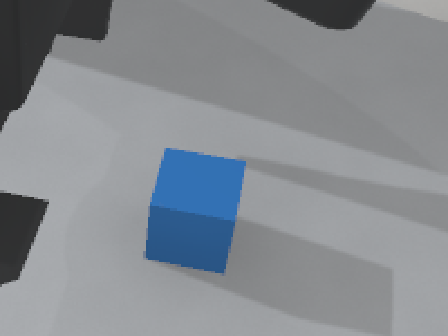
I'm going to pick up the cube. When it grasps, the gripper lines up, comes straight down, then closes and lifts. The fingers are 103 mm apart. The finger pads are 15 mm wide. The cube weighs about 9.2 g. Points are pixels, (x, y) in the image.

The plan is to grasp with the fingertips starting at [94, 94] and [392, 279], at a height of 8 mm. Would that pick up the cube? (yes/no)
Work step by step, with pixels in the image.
Way in: clear.
The fingers overlap it by 14 mm from their tips.
They meet a corner or a slope.
That's too steep for friction to hold.
Answer: no
